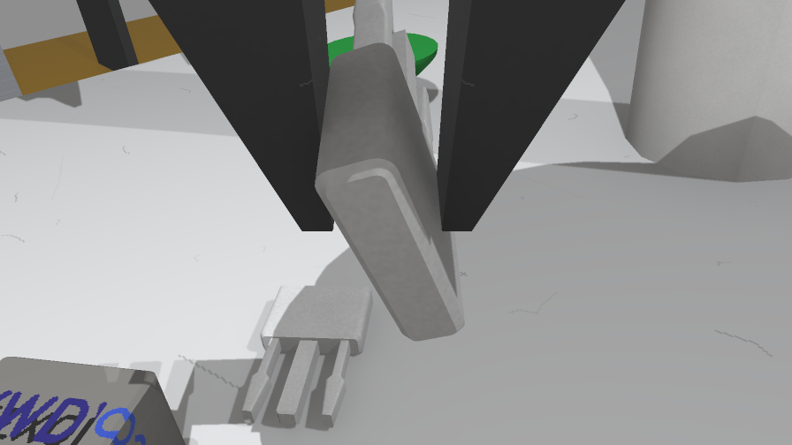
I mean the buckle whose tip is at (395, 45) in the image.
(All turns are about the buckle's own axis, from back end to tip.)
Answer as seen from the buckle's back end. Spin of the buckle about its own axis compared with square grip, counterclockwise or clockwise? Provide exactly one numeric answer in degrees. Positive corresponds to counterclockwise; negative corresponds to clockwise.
19
